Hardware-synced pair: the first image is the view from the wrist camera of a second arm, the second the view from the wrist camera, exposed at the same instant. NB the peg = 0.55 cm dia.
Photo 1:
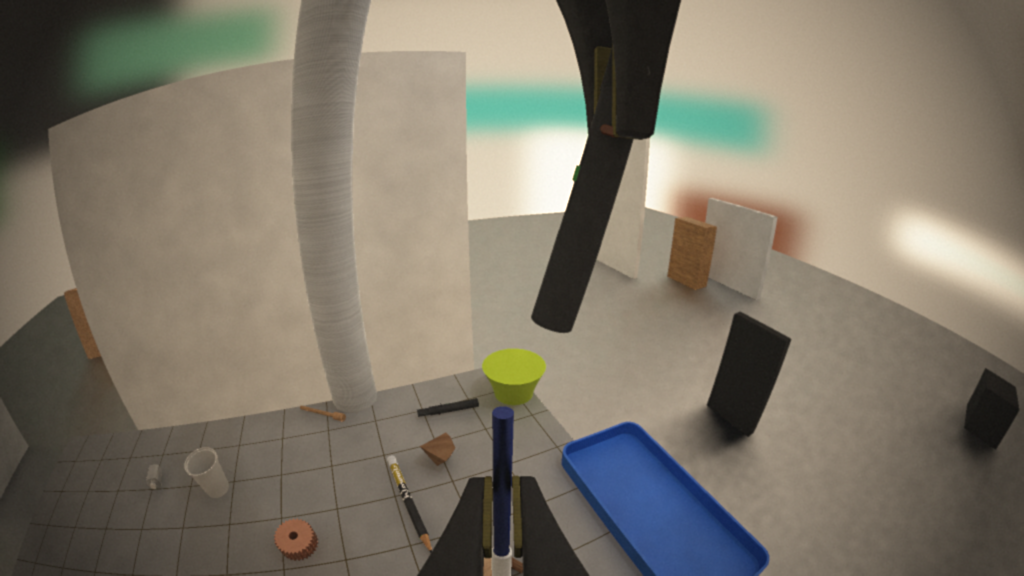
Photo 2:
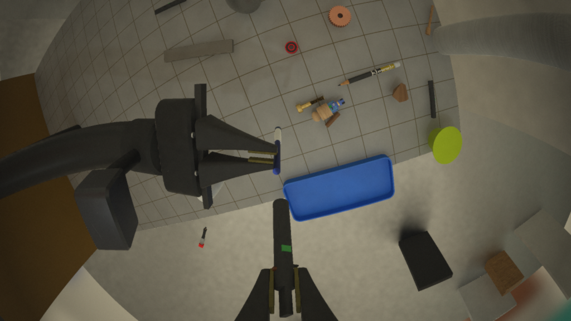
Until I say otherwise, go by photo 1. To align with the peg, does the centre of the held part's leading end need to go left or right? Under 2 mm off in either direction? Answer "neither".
left

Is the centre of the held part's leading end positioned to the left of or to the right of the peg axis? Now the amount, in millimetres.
right, 11 mm

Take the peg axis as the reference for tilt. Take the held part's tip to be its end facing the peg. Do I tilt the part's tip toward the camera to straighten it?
No.

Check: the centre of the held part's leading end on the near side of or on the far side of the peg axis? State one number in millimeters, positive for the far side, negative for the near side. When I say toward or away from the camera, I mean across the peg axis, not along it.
+4

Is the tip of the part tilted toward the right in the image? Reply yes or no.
no

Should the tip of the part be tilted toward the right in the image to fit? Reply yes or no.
yes
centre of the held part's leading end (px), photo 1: (551, 324)
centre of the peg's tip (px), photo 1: (503, 412)
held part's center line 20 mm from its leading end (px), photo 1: (577, 243)
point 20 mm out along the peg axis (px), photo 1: (504, 341)
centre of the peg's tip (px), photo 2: (276, 171)
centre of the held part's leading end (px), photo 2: (280, 203)
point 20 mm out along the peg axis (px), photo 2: (276, 185)
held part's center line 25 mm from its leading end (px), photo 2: (282, 236)
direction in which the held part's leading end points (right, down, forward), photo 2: [-0.05, -0.63, 0.77]
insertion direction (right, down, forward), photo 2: [-0.02, -0.41, 0.91]
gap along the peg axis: 23 mm
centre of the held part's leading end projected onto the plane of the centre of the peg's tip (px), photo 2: (280, 185)
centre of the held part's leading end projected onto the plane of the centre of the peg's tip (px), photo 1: (545, 404)

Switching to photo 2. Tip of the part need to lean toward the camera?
No

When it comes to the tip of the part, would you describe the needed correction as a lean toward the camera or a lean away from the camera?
Away
